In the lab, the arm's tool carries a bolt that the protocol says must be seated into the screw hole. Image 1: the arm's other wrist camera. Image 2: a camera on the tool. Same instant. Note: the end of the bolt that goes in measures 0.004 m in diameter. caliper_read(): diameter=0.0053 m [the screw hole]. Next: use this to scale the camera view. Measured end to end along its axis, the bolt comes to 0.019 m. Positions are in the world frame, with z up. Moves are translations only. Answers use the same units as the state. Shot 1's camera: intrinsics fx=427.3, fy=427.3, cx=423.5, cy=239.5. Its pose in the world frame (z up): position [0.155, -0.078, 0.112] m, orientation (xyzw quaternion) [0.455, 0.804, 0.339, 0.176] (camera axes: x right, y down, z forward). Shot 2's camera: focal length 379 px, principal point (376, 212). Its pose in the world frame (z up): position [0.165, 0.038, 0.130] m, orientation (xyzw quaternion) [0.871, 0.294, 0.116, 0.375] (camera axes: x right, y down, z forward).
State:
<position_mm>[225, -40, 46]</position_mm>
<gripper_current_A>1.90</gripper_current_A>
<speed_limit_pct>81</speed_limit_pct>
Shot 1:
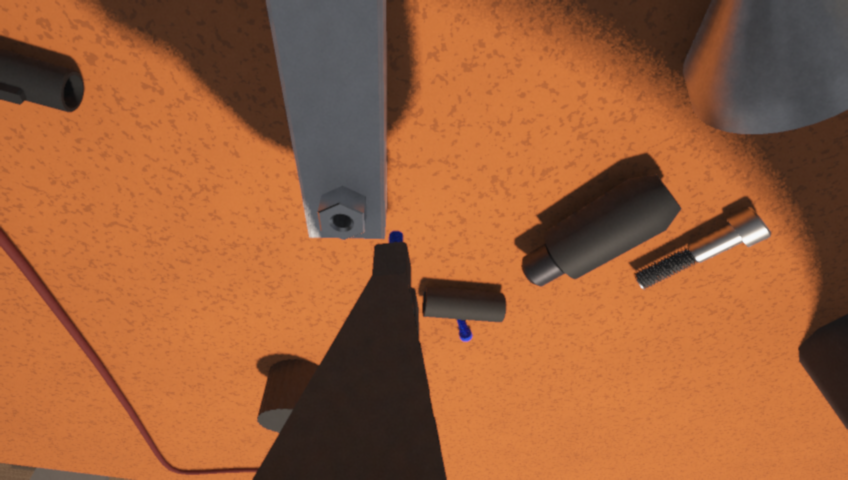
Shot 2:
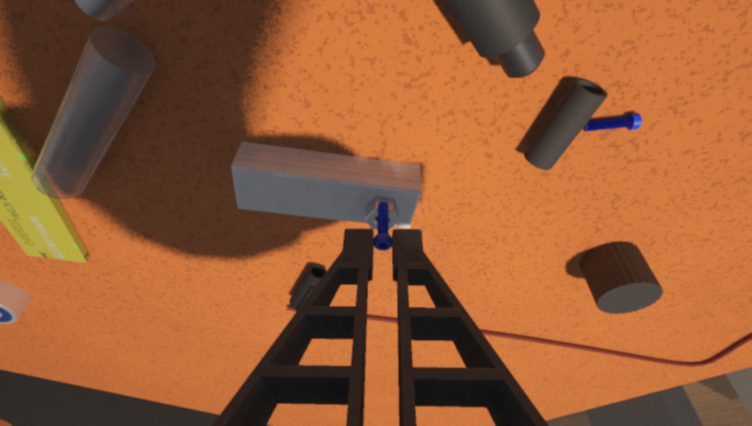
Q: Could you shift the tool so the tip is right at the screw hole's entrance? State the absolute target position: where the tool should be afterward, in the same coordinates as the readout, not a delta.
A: [234, -52, 40]

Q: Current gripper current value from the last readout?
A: 1.90 A
